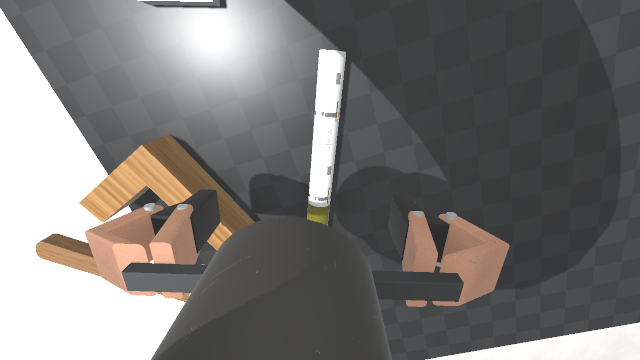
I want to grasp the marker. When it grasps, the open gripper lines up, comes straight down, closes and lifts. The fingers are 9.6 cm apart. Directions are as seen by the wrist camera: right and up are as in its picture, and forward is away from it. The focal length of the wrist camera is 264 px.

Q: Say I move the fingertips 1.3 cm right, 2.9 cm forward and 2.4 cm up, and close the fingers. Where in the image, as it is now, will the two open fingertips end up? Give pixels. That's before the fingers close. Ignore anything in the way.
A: (254, 166) and (398, 170)

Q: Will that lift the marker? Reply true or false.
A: false

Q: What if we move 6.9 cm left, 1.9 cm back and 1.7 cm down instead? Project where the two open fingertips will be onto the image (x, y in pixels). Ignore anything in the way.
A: (63, 245) and (258, 251)

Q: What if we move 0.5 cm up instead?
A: (218, 198) and (389, 203)
